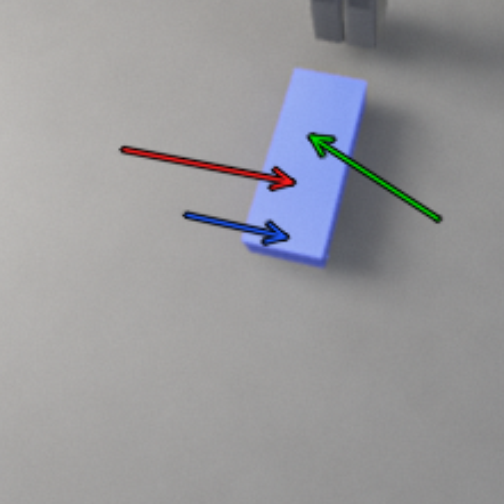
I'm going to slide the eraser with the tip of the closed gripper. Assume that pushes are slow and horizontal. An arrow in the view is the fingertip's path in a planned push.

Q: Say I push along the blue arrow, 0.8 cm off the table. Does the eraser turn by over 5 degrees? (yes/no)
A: yes
